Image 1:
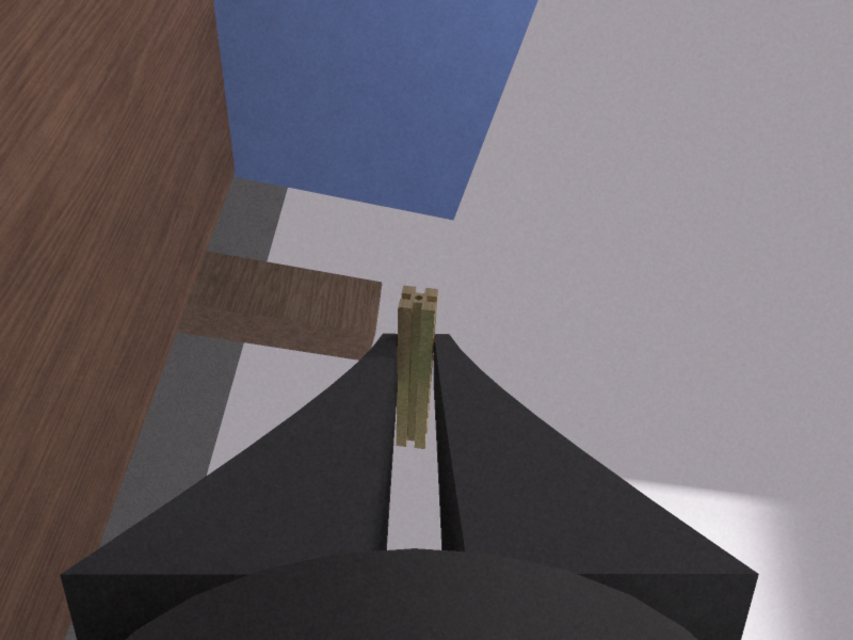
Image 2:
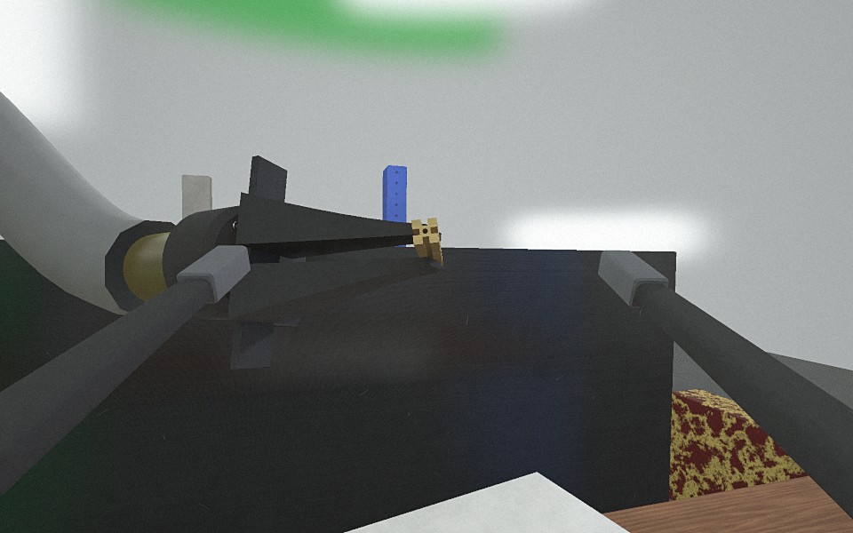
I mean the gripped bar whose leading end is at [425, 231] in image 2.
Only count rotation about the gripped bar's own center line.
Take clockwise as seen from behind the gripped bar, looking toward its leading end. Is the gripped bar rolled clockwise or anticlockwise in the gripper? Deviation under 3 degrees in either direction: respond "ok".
clockwise
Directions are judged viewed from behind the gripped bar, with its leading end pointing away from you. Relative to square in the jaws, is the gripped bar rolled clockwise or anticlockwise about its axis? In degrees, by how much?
7 degrees clockwise
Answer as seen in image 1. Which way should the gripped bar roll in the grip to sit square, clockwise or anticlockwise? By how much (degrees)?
7 degrees anticlockwise
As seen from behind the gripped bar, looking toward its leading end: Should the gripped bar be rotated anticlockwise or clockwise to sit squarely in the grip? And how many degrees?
7 degrees anticlockwise
